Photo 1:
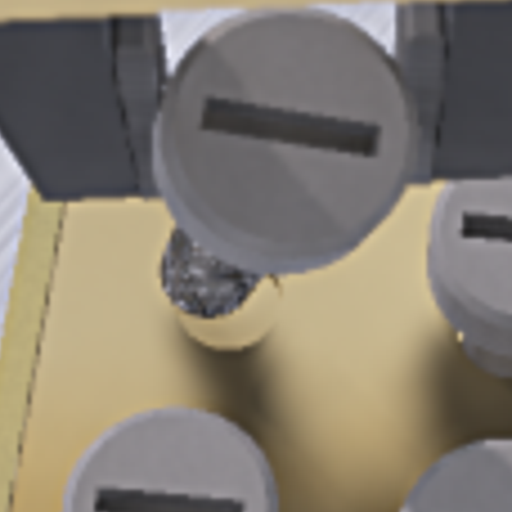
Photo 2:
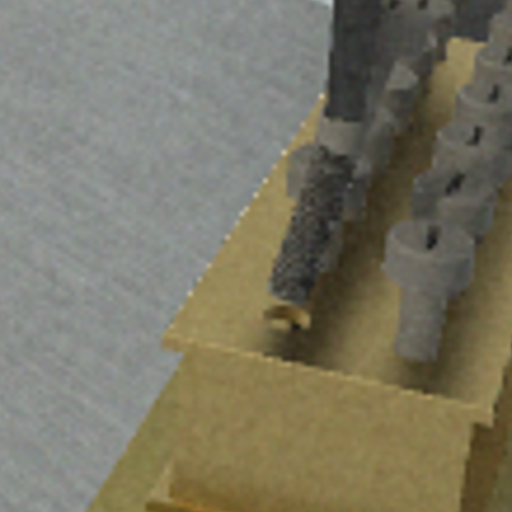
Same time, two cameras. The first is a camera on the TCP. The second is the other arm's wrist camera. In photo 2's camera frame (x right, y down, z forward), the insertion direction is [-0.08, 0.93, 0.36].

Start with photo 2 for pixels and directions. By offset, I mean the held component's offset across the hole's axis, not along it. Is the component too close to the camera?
Yes.

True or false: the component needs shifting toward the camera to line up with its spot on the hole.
False

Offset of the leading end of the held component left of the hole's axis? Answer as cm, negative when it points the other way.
0.05

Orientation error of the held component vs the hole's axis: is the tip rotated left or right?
Left

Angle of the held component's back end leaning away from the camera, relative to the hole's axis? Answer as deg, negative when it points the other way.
7

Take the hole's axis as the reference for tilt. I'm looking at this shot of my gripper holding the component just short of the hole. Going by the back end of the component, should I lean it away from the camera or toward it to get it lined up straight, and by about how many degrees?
Toward the camera, 7°
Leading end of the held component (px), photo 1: (207, 271)
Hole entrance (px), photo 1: (228, 298)
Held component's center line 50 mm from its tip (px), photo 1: (280, 148)
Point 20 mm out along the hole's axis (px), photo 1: (217, 207)
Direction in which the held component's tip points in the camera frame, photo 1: [-0.23, 0.21, 0.95]
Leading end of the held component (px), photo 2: (286, 295)
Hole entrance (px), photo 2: (286, 318)
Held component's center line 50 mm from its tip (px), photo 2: (380, 36)
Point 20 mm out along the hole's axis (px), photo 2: (298, 218)
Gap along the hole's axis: 0.54 cm
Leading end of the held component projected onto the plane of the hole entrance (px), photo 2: (283, 321)
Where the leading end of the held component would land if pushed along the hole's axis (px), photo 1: (211, 294)
